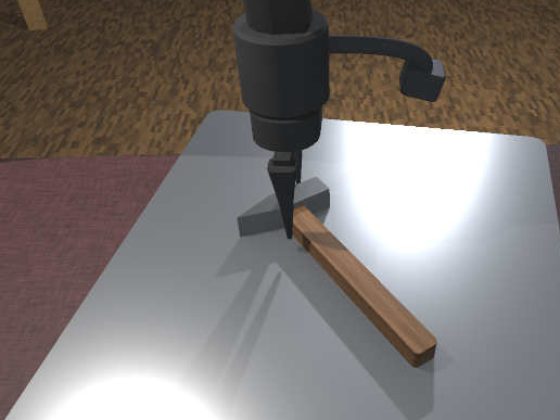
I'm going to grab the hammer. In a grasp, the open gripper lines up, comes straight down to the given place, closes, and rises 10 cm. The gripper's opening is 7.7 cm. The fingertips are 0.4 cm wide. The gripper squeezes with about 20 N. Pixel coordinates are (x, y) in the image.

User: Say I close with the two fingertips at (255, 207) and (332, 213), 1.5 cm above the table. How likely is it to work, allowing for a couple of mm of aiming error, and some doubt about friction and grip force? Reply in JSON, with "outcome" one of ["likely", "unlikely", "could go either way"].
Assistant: {"outcome": "could go either way"}
